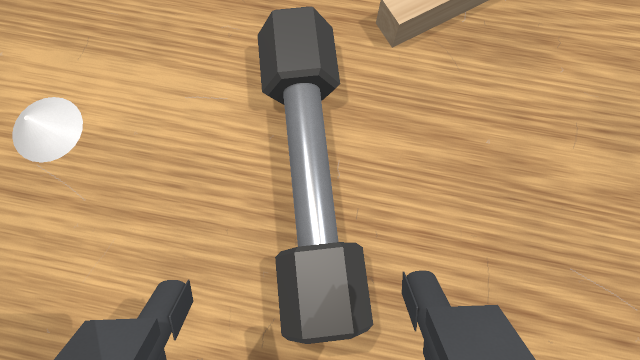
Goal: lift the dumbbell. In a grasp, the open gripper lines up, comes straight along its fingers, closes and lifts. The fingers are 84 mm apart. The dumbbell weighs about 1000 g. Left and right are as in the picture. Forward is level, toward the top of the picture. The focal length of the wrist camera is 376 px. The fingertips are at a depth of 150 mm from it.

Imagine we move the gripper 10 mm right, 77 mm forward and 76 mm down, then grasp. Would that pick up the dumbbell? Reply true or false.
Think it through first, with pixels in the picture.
Open fingertips: (257, 161) and (387, 157)
Their height above the table: 13 mm
Way in: clear.
The fingers overlap it by 29 mm from their tips.
Width at the pads: 24 mm
Once gripped, the pads press on it head-on.
Weight: about 1000 g
Center of mass: (309, 165)
The pads can hold that.
Answer: true

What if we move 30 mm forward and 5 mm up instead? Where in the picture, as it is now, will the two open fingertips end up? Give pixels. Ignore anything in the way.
(193, 212) and (400, 205)

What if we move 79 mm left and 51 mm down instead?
(76, 286) and (234, 280)
